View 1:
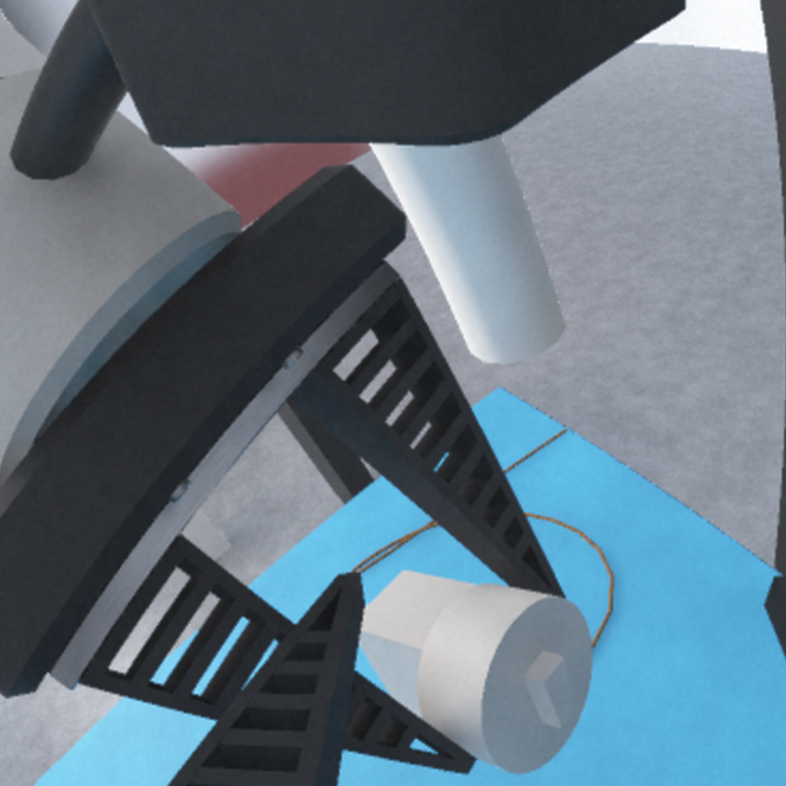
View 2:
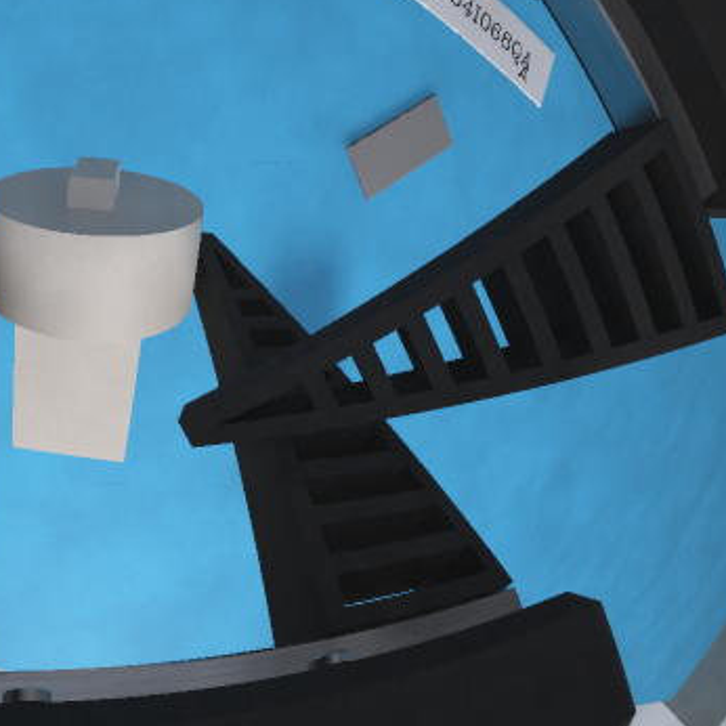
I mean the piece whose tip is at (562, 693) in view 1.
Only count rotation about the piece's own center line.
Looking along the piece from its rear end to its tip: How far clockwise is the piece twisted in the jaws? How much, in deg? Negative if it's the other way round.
-14

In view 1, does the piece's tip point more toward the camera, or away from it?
Toward
